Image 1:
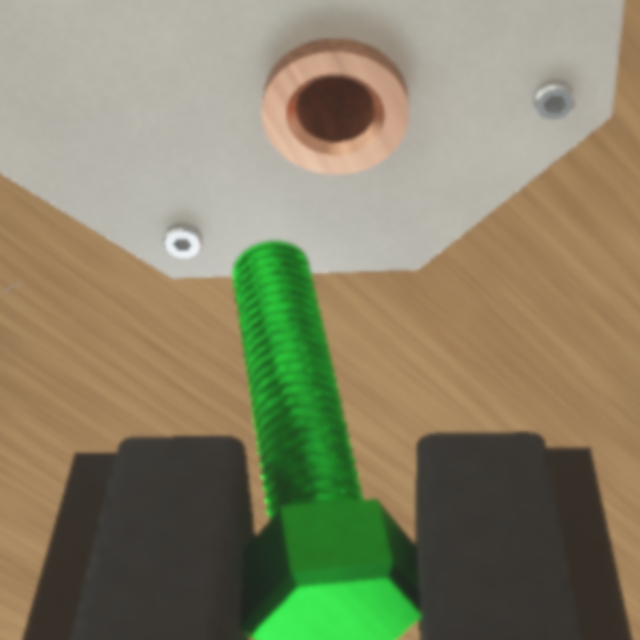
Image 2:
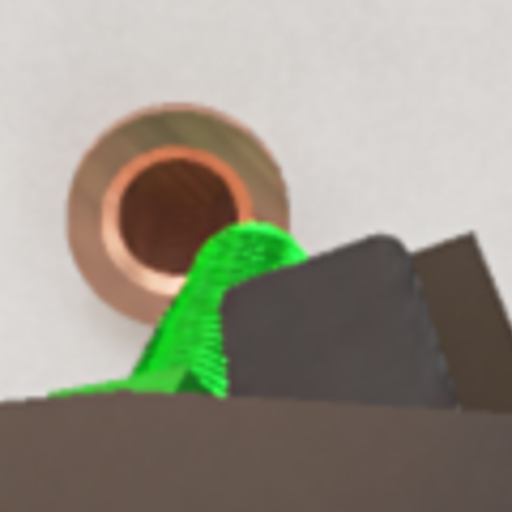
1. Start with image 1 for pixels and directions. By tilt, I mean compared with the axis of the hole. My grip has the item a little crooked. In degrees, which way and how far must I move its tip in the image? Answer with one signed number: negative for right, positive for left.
-10.4°
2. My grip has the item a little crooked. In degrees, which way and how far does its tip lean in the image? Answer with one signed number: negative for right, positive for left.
10.4°
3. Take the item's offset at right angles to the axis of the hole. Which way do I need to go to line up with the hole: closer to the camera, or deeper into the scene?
Closer to the camera.
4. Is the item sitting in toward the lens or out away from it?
out
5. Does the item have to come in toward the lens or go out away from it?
in
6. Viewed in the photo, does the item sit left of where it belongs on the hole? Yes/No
Yes
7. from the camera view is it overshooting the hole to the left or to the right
to the left
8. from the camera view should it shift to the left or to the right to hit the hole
to the right
